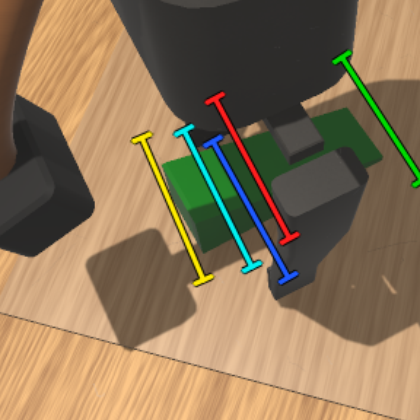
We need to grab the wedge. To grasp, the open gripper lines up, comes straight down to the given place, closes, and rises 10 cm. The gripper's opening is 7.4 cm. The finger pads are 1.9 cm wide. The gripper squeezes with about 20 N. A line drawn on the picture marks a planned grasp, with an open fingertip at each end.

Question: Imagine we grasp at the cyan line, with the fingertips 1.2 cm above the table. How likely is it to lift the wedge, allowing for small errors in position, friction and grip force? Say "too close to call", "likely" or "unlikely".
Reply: likely
